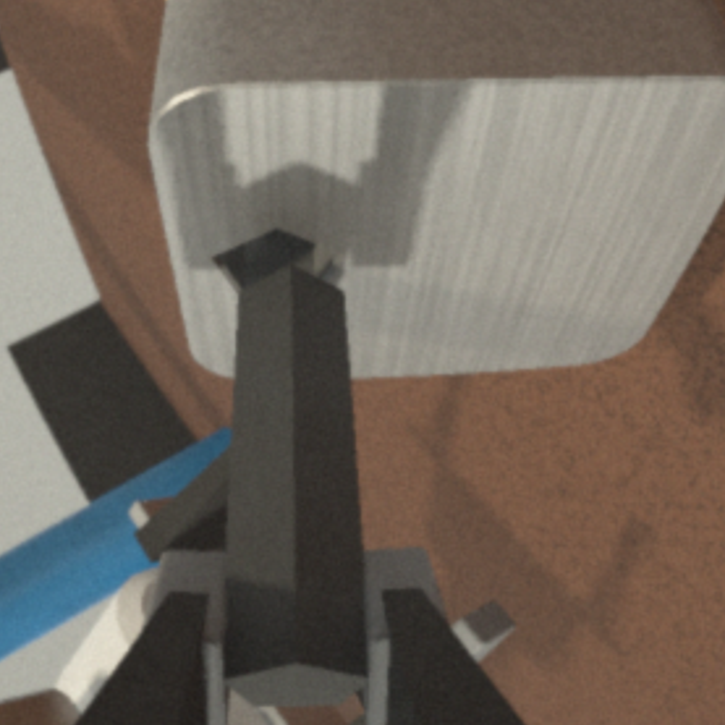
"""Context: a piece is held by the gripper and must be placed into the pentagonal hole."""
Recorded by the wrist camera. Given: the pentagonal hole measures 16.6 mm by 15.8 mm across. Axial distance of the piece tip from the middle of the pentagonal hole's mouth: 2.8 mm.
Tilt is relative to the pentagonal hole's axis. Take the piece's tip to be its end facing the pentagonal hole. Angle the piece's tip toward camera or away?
toward
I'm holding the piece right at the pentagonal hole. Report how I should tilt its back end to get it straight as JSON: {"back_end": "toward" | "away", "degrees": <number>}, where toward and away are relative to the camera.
{"back_end": "away", "degrees": 13}
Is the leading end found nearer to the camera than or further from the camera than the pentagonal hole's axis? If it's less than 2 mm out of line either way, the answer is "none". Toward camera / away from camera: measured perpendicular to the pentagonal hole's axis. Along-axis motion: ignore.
Further
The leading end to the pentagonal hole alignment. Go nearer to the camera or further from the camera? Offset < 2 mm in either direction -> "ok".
Nearer
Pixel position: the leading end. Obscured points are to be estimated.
(291, 303)
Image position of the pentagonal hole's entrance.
(278, 269)
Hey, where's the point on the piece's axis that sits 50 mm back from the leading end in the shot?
(295, 644)
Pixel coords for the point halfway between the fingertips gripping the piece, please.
(295, 600)
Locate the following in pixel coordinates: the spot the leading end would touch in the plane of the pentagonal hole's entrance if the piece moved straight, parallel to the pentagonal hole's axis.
(291, 286)
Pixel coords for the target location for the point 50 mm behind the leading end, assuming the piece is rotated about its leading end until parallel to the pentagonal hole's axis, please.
(296, 668)
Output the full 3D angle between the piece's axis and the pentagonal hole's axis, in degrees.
13°
